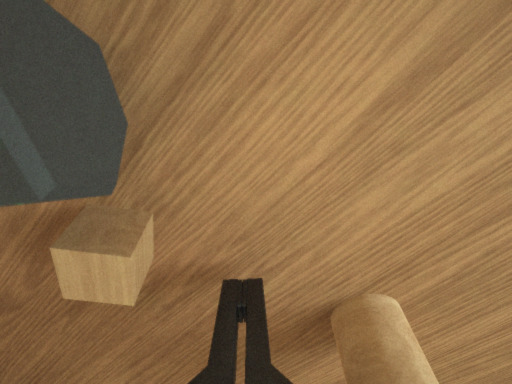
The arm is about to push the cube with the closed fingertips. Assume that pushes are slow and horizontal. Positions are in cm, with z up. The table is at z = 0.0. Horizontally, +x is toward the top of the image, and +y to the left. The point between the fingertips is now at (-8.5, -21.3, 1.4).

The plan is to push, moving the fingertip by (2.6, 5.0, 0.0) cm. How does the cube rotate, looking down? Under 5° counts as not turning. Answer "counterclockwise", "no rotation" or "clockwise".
counterclockwise
